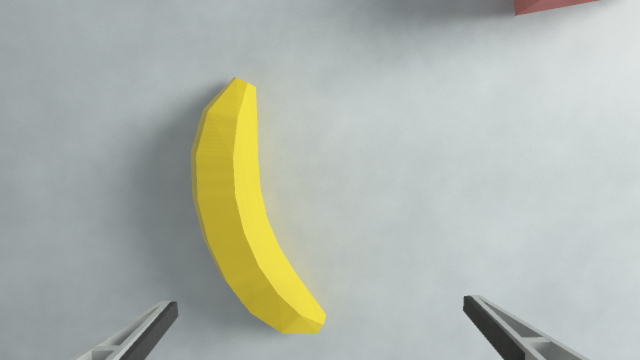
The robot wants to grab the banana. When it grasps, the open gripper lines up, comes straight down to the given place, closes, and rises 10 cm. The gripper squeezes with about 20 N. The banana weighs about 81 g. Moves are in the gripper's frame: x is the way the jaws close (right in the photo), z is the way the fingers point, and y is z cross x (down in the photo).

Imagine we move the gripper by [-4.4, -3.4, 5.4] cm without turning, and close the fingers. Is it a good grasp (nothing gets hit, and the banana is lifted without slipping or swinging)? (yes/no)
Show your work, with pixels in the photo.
Open fingertips: [134, 188] and [330, 184]
Their height above the table: 1.2 cm
Way in: clear.
The fingers overlap it by 1.8 cm from their tips.
Width at the pads: 3.4 cm
Once gripped, the pads press on it head-on.
Weight: about 81 g
Center of mass: [246, 224], 1.9 cm horizontally from the middle of where it's gripped
The pads can hold that.
Answer: yes

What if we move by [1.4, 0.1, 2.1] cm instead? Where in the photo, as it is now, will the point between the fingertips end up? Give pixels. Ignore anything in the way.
[352, 280]
